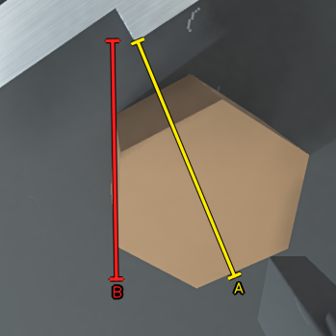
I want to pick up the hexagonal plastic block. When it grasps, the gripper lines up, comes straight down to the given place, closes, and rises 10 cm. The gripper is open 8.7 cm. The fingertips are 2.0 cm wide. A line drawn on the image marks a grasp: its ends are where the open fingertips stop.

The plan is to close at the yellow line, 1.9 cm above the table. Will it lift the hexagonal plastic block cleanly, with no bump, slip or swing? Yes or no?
Yes
